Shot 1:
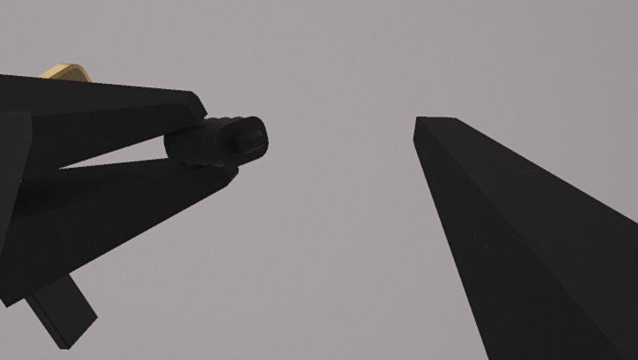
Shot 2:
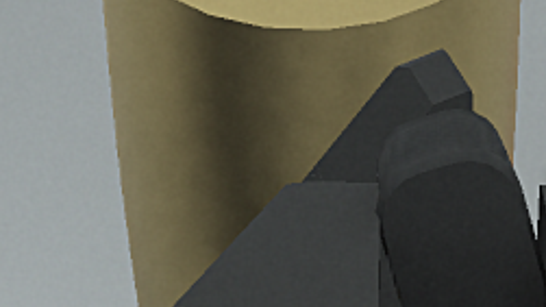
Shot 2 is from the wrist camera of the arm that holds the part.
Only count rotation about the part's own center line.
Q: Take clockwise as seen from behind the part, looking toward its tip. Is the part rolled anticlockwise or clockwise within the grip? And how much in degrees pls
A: 17° anticlockwise
